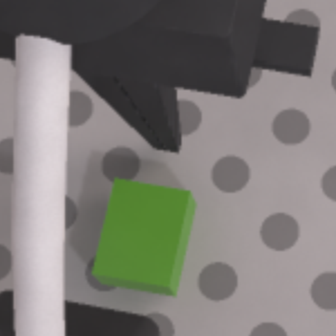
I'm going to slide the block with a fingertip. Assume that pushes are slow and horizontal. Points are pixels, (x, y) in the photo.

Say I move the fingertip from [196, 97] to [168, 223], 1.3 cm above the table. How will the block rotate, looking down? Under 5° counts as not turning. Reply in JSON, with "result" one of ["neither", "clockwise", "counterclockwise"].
{"result": "clockwise"}

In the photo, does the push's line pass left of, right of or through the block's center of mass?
Right of it

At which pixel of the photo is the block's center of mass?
[145, 237]
